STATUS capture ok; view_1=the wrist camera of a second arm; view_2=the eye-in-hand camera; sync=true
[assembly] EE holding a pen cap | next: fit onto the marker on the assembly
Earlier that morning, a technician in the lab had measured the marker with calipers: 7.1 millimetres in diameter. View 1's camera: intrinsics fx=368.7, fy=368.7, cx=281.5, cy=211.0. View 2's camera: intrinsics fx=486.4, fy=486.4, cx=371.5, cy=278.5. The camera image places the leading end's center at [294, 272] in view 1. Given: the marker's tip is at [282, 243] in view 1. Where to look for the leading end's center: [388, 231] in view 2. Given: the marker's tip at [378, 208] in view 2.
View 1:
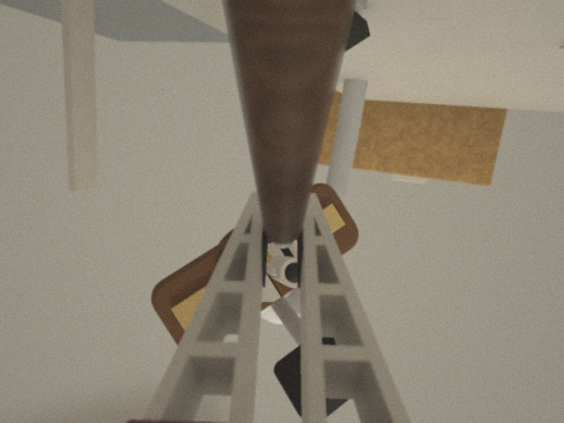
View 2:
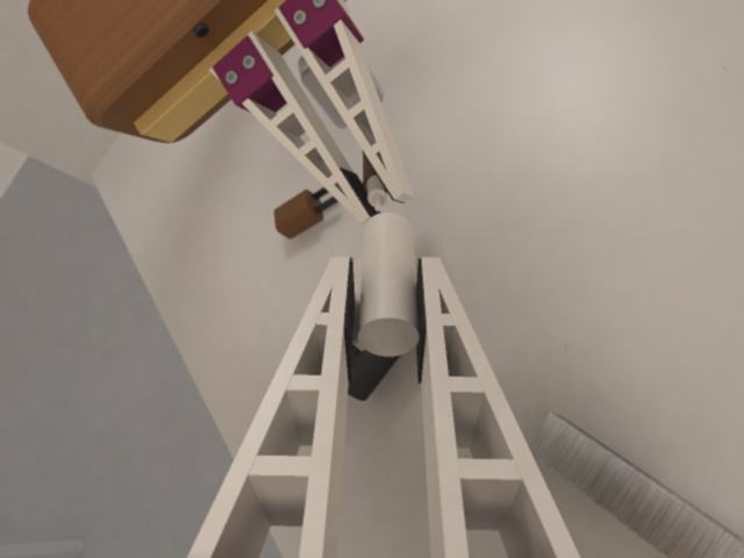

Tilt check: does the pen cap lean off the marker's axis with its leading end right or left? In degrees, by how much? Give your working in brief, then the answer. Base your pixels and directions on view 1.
Leading end at [294, 272]
30 mm back along its center line: [281, 268]
If it were straight, that would be at [292, 280]
The difference has a component of 11.2 px left
At about 2.1 px/mm, that's 11.2 / 2.1 = 5.3 mm
Its back end leans asin(5.3 / 30) = 10° that way, so its leading end points right
Answer: 10° right
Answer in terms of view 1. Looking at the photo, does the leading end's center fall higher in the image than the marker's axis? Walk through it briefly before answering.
Leading end at [294, 272], marker at [282, 243]
Gap along the axis ≈ 33.8 mm
Pushed straight on, it lands at [298, 258]
Its miss has a component of 15.0 px down in the image
Scale that way ≈ 3.17 px/mm
Offset = 15.0 / 3.17 = 4.7 mm
Answer: no
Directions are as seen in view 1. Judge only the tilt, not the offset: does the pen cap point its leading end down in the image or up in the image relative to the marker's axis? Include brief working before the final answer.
Leading end at [294, 272]
30 mm back along its center line: [281, 268]
If it were straight, that would be at [292, 280]
The difference has a component of 11.8 px up in the image
At about 2.11 px/mm, that's 11.8 / 2.11 = 5.6 mm
Its back end leans asin(5.6 / 30) = 11° that way, so its leading end points down in the image
Answer: down
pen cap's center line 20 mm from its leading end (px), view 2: [388, 288]
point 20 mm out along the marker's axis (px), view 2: [380, 233]
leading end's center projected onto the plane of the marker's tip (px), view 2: [383, 187]
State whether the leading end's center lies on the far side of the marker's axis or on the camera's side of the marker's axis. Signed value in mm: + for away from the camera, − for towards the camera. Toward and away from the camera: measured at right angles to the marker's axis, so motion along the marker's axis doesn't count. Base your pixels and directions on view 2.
-6.6
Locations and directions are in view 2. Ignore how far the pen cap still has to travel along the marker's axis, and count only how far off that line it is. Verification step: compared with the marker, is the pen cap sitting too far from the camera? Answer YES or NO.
NO
